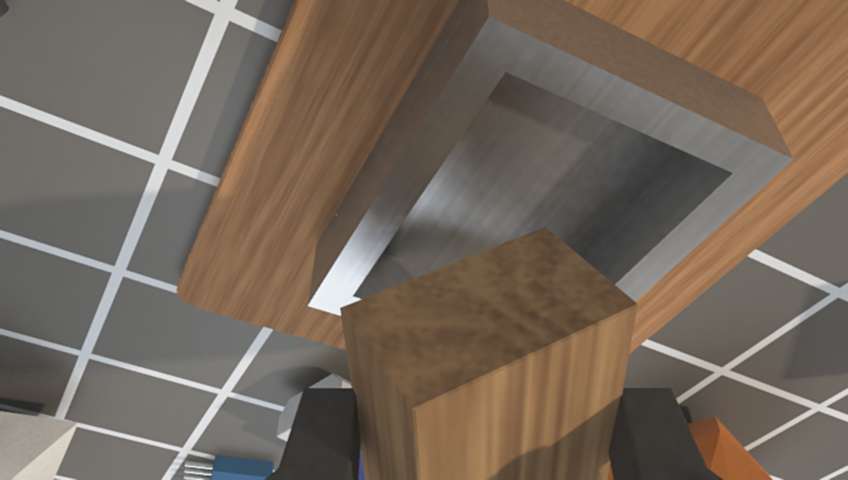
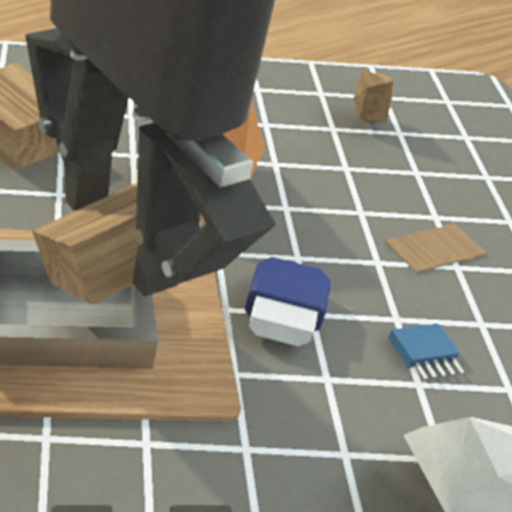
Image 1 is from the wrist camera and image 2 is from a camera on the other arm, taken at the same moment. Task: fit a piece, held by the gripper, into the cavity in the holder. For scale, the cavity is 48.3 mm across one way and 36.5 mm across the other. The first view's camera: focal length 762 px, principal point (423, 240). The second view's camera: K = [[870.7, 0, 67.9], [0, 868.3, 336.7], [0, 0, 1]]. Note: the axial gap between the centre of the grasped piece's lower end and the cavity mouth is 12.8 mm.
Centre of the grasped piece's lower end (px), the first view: (450, 374)
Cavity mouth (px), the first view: (526, 239)
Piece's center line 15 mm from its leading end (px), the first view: (505, 442)
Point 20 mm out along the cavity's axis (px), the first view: (540, 349)
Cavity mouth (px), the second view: (65, 287)
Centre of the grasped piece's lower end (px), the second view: (128, 266)
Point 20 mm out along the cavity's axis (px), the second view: (68, 242)
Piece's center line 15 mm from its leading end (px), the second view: (115, 224)
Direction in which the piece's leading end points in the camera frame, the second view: [0.32, 0.87, 0.38]
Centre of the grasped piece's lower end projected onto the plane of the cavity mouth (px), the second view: (124, 294)
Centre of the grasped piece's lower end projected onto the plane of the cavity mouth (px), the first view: (448, 310)
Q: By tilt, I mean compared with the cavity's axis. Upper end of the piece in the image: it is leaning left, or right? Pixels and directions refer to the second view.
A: left
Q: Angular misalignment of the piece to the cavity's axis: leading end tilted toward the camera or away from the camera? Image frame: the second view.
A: Toward
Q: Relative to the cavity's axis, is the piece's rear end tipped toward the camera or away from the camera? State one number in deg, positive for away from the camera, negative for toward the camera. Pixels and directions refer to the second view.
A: 21
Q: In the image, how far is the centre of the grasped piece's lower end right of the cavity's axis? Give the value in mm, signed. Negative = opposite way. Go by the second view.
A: 20
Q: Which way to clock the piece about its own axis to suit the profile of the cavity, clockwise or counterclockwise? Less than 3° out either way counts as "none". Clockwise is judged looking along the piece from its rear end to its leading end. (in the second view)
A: Clockwise
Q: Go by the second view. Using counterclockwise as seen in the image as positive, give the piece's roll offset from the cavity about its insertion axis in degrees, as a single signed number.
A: 27
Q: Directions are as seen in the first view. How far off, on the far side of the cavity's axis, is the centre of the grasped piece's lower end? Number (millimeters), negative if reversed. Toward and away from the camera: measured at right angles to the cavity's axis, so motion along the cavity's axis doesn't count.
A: 16
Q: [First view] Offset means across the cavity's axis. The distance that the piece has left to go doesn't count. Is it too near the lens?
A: No
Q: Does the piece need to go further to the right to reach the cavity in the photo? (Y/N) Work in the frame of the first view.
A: Y
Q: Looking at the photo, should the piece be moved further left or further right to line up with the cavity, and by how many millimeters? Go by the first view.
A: Further right, 13 mm
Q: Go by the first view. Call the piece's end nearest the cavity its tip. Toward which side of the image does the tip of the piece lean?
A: Left
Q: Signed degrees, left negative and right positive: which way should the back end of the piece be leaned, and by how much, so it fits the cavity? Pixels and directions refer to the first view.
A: -30°
